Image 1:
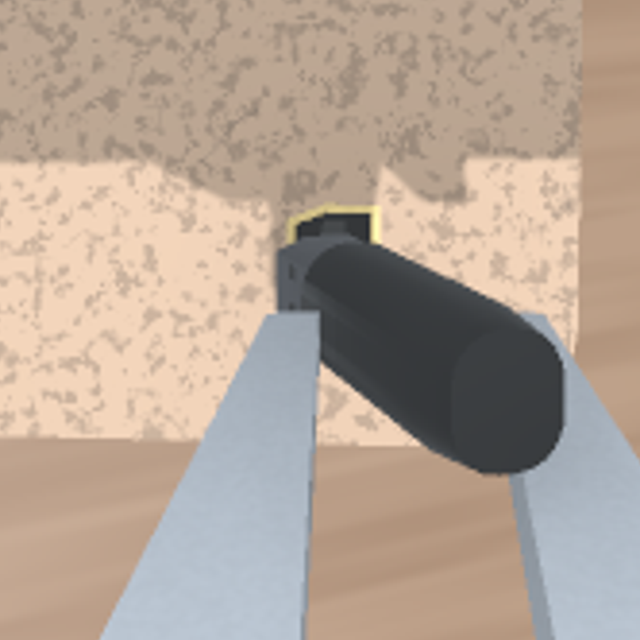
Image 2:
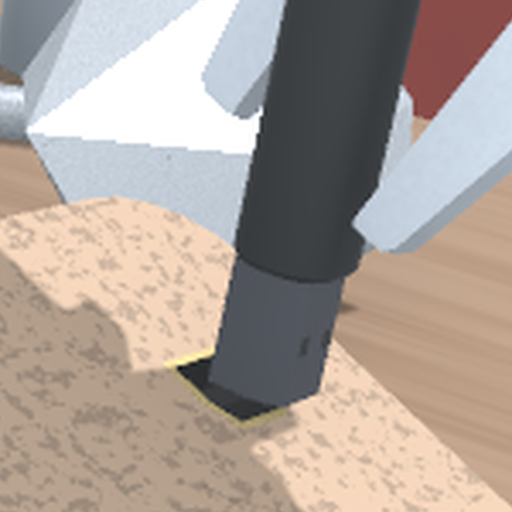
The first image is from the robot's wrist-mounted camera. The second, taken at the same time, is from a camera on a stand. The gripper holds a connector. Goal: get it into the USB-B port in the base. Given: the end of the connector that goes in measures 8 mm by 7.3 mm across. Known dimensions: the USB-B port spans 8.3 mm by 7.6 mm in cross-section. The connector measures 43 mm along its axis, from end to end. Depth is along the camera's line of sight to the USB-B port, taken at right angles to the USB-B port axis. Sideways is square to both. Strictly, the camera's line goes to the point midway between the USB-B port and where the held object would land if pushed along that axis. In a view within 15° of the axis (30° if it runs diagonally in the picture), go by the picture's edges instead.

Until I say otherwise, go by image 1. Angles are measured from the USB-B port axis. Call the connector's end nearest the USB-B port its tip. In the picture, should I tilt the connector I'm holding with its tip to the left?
No

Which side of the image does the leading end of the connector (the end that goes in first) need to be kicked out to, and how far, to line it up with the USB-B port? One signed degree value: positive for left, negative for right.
-20°

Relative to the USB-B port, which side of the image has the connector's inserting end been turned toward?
Left

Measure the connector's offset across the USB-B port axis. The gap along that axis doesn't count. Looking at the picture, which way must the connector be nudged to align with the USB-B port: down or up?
Up

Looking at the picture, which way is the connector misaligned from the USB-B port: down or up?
Down

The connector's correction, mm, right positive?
2.2 mm

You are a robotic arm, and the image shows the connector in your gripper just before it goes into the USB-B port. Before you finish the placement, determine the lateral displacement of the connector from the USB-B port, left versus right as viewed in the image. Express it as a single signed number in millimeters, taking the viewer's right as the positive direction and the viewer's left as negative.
-2.2 mm

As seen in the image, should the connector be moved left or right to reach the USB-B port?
Right
